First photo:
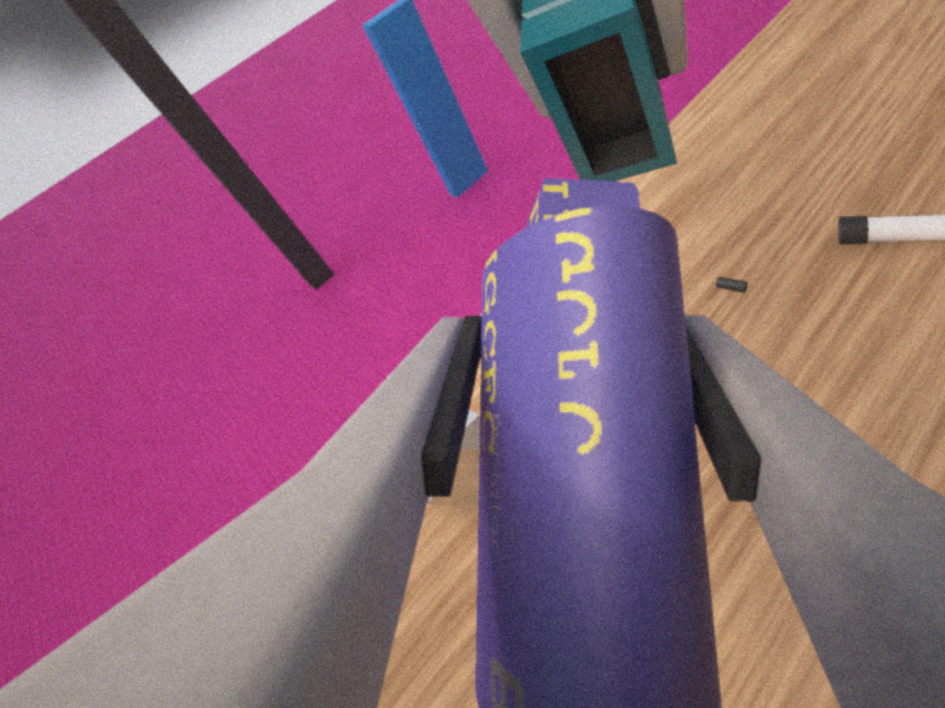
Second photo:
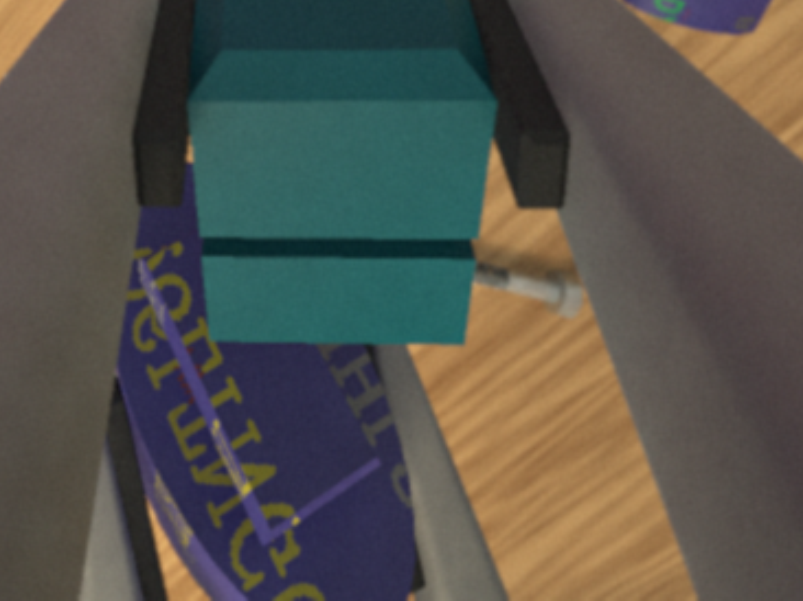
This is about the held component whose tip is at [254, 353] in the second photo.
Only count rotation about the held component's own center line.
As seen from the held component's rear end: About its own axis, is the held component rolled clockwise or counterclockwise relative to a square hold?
clockwise

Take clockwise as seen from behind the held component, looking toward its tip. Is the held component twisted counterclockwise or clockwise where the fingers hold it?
clockwise
